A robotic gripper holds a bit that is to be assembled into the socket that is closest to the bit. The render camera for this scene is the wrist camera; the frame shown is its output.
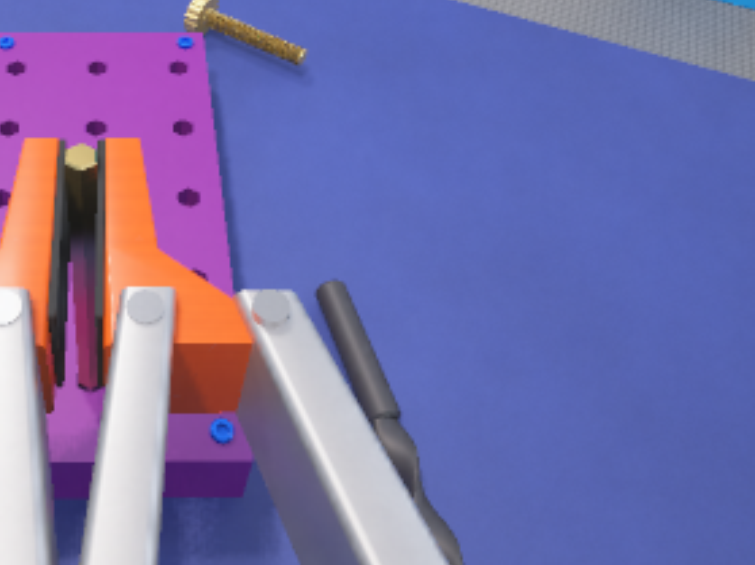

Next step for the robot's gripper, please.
It's lined up and straight, so guide it straight in.
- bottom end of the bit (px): (90, 377)
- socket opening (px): (90, 379)
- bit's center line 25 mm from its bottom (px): (87, 311)
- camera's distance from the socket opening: 17.1 cm
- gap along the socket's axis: 1.0 mm
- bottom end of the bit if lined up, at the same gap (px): (90, 377)
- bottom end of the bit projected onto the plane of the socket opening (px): (90, 379)
